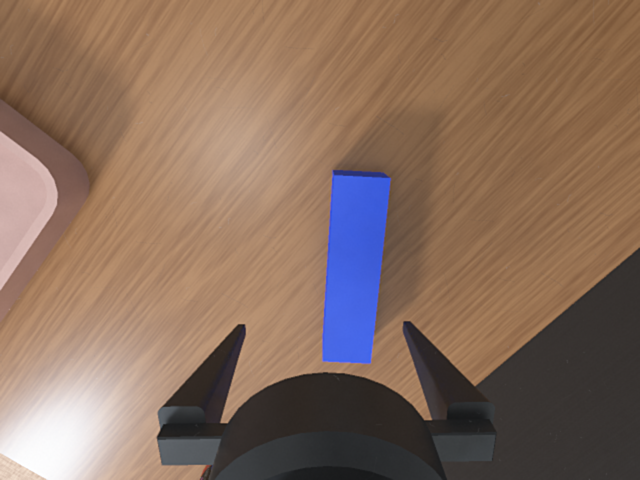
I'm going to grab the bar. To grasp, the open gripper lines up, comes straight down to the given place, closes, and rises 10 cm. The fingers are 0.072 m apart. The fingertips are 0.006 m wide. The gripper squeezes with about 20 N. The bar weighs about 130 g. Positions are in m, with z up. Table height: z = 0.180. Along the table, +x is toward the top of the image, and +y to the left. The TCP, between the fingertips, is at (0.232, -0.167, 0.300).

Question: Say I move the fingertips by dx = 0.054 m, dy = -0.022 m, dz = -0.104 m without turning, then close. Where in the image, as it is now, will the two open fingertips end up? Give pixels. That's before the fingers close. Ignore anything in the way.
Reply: (302, 178) and (408, 176)

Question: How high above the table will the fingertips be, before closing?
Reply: 0.016 m

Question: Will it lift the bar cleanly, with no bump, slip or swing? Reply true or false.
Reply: true
